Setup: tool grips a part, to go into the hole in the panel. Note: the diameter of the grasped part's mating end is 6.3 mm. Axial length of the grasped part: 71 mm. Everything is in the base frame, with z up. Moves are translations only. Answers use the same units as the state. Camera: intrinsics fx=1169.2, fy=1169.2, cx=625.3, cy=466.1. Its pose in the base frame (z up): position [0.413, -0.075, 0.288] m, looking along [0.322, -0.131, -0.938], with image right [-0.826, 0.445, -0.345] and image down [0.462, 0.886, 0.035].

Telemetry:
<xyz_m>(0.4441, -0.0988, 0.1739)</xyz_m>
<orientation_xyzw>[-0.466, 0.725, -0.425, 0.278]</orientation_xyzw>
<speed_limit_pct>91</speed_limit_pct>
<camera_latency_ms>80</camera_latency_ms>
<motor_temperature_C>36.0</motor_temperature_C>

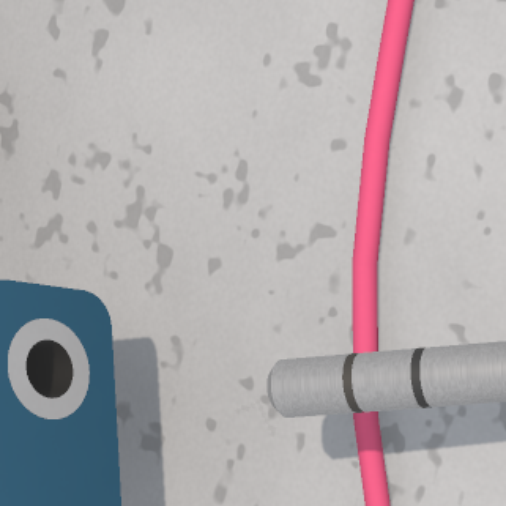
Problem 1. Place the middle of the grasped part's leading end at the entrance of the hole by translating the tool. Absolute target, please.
(0.4701, -0.1158, 0.1748)
